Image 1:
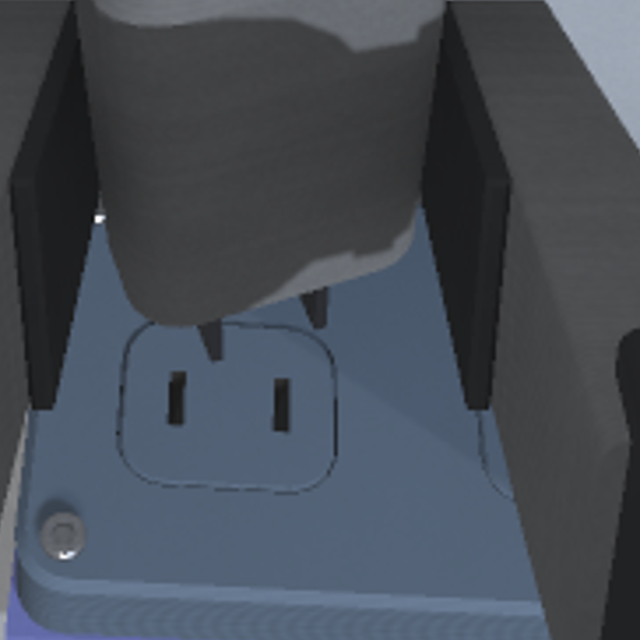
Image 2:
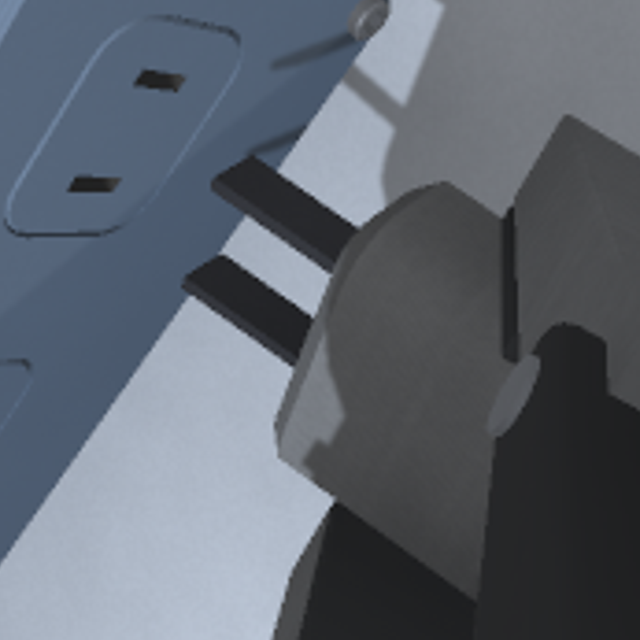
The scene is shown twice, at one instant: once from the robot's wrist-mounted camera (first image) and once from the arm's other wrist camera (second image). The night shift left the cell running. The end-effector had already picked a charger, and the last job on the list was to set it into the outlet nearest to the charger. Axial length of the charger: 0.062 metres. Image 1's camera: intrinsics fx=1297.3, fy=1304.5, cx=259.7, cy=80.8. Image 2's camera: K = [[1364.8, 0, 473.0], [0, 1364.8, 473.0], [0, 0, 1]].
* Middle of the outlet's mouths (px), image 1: [229, 401]
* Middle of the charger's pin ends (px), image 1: [260, 325]
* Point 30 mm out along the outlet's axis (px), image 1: [265, 288]
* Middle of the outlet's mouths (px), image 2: [127, 133]
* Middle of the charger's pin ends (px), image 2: [214, 221]
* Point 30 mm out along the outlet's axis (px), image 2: [331, 351]
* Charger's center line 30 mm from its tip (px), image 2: [458, 393]
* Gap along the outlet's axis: 10 mm
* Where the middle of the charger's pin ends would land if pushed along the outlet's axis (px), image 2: [151, 154]
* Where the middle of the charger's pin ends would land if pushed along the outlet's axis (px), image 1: [248, 359]
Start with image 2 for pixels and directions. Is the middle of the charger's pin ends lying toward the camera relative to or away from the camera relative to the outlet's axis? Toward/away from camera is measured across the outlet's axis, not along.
Away
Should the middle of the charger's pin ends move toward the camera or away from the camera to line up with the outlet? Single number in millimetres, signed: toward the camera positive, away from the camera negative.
6
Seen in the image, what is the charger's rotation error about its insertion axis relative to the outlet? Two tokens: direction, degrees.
anticlockwise 20
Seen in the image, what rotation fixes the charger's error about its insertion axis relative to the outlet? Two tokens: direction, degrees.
clockwise 20
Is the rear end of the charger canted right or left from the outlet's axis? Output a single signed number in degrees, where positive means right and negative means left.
11
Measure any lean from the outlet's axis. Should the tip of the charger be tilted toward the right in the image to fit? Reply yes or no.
yes
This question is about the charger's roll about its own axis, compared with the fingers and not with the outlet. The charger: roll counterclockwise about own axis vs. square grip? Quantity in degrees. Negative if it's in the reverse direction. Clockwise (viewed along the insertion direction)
20
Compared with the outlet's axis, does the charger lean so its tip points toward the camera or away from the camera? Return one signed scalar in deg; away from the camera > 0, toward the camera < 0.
-4
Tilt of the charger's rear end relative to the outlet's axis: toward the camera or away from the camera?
Away
